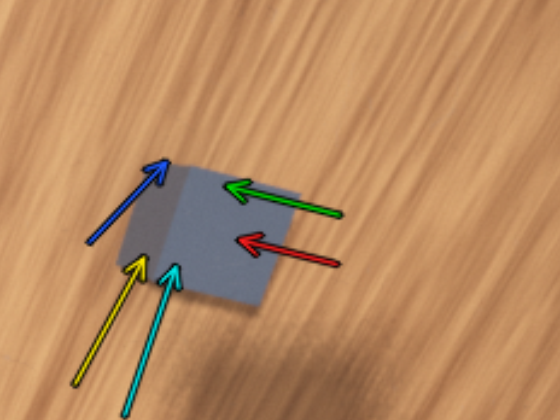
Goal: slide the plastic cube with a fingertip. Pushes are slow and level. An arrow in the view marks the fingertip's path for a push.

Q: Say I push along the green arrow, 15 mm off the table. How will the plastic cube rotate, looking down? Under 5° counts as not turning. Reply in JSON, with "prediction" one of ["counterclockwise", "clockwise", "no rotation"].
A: {"prediction": "counterclockwise"}
